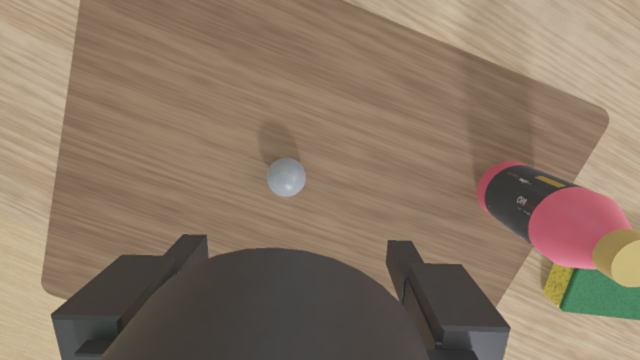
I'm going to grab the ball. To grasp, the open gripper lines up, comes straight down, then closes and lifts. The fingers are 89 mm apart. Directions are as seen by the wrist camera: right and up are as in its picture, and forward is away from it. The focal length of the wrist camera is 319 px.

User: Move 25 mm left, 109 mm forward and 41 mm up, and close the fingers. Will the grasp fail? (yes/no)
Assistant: yes

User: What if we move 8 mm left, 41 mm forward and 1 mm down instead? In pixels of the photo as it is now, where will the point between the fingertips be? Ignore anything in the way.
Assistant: [288, 236]

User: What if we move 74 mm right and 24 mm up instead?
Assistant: [445, 201]
